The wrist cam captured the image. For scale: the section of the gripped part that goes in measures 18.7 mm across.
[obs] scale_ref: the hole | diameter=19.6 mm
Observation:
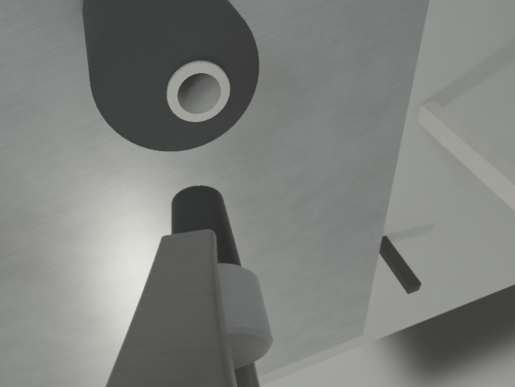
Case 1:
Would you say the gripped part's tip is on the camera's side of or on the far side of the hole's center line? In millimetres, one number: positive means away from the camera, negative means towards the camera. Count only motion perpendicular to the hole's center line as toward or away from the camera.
-7
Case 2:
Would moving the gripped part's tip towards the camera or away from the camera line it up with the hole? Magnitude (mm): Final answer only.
Away, 7 mm
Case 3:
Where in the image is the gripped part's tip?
(197, 204)
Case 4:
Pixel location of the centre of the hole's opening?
(199, 94)
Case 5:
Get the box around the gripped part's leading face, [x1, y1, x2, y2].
[171, 185, 223, 221]
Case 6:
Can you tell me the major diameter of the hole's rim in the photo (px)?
45 px
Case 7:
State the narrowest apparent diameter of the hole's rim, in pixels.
39 px
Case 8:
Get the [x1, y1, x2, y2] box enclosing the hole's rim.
[177, 73, 220, 113]
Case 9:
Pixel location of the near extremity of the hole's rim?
(192, 74)
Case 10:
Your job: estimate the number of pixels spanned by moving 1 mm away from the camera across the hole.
2.0
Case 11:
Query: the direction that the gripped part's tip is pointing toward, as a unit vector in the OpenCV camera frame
[-0.15, -0.75, 0.64]
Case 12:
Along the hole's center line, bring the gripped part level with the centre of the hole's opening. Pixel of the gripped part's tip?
(160, 93)
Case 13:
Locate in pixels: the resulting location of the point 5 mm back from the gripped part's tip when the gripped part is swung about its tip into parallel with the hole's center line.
(201, 215)
